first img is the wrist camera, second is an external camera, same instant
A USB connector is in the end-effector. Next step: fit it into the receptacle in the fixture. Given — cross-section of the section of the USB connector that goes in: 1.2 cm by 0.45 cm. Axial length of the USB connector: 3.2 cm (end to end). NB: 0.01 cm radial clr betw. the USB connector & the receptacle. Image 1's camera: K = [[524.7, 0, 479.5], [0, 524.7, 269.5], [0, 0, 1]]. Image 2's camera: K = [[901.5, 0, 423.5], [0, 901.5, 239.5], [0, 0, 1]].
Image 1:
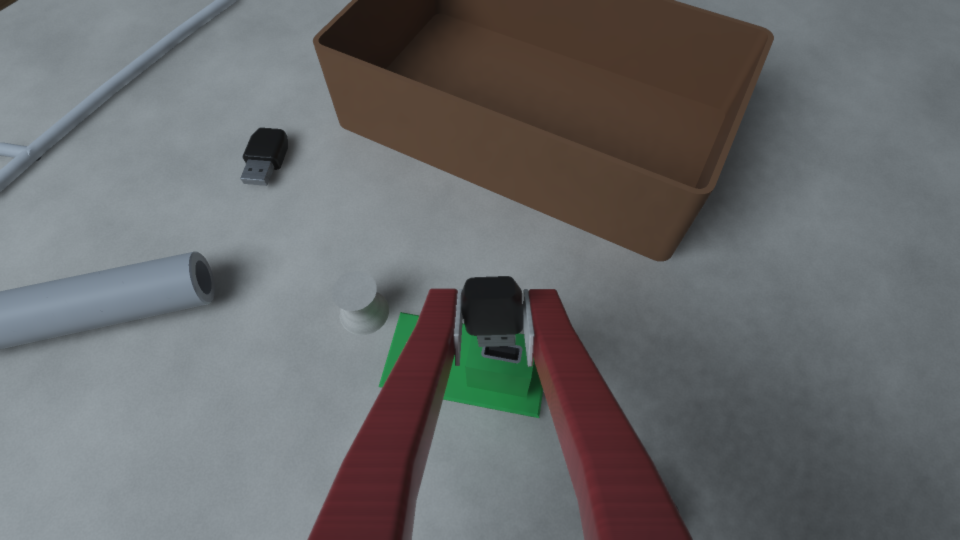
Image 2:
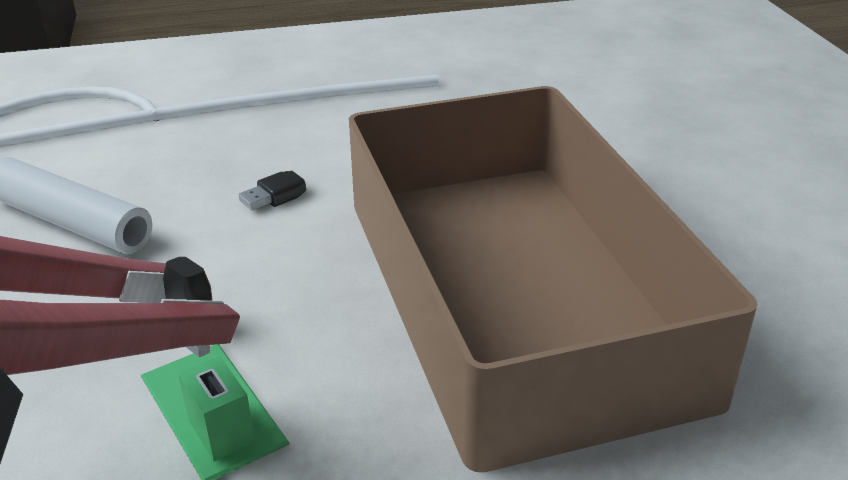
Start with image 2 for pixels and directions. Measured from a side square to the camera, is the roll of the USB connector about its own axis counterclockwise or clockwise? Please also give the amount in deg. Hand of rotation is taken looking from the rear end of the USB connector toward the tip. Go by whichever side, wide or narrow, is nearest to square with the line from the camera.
28 degrees counterclockwise
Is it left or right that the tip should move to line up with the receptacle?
right
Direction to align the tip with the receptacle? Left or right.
right
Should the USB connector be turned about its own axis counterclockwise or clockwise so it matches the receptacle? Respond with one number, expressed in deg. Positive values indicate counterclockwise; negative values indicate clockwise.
-11
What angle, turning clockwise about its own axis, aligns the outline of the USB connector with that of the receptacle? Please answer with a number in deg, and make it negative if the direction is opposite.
11
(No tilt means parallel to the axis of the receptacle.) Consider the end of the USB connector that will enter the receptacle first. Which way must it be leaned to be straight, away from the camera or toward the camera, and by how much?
Away from the camera, 7°
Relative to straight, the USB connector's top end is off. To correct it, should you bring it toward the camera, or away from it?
toward
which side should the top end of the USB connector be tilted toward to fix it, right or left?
left
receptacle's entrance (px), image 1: [501, 351]
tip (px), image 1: [497, 340]
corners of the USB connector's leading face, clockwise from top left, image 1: [478, 334], [515, 333], [515, 346], [478, 347]
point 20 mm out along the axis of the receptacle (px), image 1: [503, 329]
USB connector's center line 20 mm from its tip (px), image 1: [492, 309]
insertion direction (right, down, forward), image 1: [0.00, 0.48, 0.87]
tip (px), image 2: [195, 348]
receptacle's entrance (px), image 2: [212, 383]
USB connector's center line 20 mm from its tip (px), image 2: [188, 297]
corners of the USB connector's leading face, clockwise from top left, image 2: [180, 343], [191, 338], [211, 352], [199, 358]
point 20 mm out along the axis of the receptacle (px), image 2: [203, 340]
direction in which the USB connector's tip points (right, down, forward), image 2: [-0.01, 0.89, 0.46]
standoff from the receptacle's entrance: 16.7 mm
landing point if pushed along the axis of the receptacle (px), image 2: [202, 383]
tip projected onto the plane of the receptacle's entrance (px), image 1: [495, 357]
